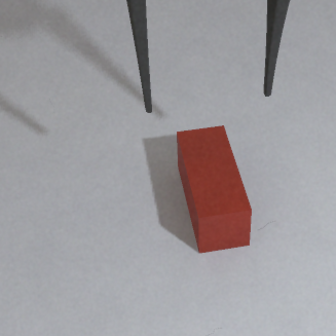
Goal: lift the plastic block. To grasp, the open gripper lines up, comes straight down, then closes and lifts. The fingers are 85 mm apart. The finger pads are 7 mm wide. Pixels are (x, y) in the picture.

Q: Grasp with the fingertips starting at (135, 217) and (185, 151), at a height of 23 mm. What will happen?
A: A finger hits the plastic block on the way in.
